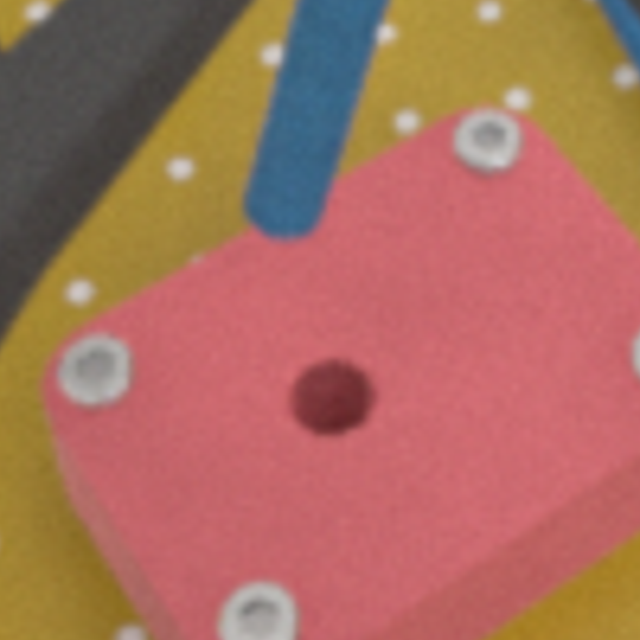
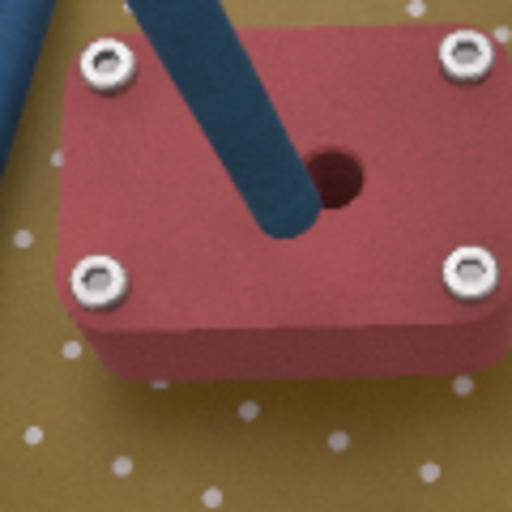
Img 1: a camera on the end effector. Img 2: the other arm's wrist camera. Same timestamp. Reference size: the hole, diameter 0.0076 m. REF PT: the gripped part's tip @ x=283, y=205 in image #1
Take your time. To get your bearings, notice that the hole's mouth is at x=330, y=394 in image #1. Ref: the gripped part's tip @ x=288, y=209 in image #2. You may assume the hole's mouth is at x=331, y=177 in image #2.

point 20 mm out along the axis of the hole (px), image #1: x=319, y=271
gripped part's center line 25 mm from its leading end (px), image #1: x=333, y=34
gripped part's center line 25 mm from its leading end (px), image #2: x=198, y=47
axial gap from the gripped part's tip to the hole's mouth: 13 mm
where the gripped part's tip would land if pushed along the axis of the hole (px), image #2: x=305, y=266
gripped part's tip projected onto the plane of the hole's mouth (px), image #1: x=292, y=286
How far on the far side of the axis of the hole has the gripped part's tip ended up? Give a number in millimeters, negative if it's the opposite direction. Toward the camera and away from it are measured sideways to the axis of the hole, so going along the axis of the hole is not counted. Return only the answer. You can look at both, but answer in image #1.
11
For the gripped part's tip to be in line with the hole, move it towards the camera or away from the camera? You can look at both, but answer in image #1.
towards
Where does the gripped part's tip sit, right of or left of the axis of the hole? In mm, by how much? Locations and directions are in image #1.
left, 2 mm
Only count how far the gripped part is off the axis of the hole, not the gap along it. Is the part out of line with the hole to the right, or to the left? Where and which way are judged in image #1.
left
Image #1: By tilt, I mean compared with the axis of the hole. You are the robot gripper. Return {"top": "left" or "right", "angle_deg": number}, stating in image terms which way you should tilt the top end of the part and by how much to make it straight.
{"top": "left", "angle_deg": 13}
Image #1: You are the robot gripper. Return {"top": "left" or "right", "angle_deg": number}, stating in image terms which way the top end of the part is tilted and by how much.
{"top": "right", "angle_deg": 13}
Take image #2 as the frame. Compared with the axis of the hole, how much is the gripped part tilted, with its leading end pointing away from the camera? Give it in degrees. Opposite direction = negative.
-9
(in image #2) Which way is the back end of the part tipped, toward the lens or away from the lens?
Away from the lens
